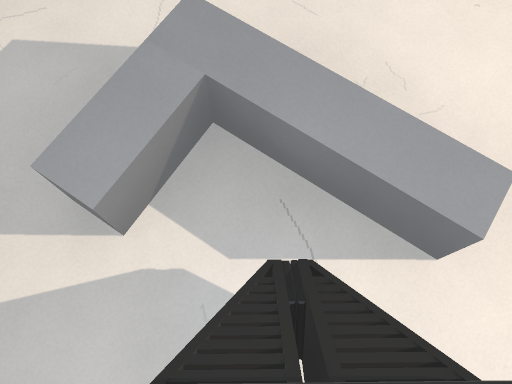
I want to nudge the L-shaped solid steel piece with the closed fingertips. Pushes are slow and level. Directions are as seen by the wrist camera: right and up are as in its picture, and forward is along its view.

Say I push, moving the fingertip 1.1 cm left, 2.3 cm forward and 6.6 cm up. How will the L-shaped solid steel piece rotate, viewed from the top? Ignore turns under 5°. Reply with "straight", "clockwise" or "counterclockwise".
counterclockwise

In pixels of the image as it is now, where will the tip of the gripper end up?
[248, 56]

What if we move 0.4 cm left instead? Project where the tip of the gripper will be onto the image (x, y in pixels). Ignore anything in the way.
[272, 286]

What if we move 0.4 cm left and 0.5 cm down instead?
[273, 306]
